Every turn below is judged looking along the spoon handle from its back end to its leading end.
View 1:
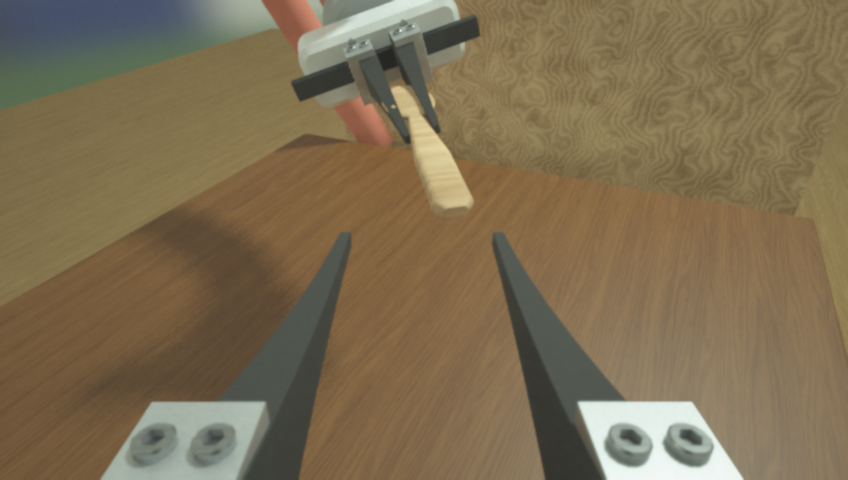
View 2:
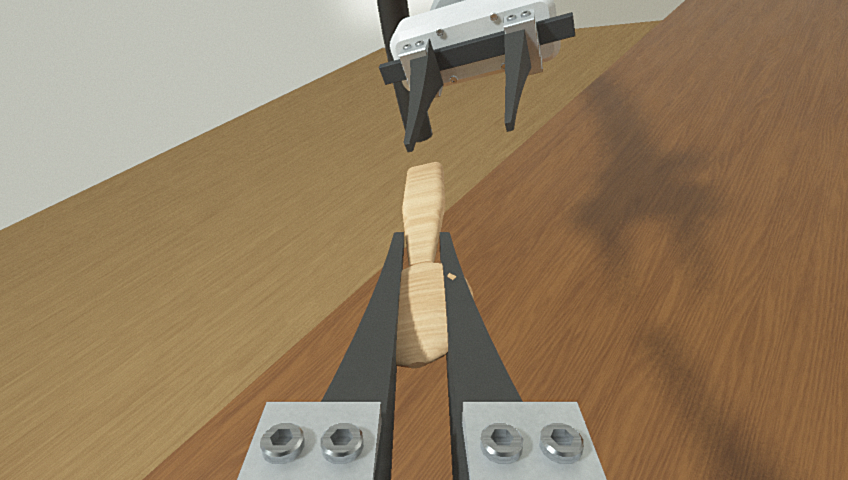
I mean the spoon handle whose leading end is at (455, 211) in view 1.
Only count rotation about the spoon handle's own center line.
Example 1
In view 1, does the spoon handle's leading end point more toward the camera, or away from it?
Toward
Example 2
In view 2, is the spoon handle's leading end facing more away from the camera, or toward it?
Away
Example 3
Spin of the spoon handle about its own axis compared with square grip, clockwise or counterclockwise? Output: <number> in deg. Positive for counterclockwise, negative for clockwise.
+14
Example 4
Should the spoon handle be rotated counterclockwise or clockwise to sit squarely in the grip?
Clockwise
